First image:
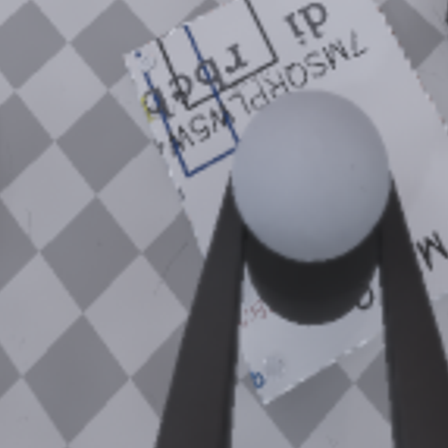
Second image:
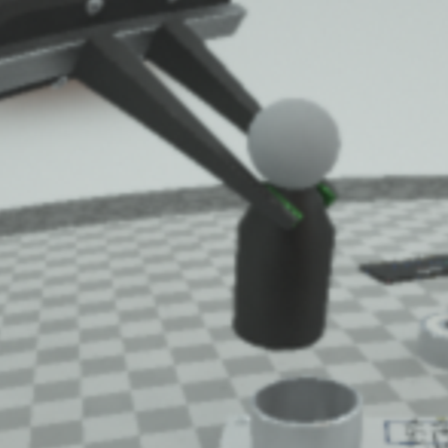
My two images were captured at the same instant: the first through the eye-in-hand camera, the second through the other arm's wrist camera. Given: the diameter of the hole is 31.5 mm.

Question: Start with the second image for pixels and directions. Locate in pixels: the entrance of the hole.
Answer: (306, 399)
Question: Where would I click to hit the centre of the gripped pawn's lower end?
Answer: (278, 328)
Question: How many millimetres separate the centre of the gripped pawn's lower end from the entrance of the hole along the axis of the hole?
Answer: 21.4 mm
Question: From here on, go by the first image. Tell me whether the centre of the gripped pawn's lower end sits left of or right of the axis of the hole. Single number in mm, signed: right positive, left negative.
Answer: 1.0
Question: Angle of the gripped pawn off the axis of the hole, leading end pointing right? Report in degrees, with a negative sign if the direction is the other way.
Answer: -5
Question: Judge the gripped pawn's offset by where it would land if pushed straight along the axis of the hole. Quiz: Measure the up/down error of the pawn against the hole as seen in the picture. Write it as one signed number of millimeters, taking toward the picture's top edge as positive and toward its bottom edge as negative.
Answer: -8.6 mm
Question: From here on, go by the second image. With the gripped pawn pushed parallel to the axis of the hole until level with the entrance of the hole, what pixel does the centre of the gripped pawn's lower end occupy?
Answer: (279, 394)
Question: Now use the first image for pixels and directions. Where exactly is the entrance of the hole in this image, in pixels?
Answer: (314, 213)
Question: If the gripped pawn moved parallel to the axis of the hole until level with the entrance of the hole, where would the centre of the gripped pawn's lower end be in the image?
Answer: (319, 254)
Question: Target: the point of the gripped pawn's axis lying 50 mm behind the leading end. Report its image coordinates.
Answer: (311, 183)
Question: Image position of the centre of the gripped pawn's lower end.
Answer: (311, 250)
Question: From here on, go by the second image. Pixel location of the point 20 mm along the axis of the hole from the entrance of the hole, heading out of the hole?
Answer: (305, 336)
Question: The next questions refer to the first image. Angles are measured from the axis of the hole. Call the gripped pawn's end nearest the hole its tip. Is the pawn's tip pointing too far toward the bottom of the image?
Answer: Yes
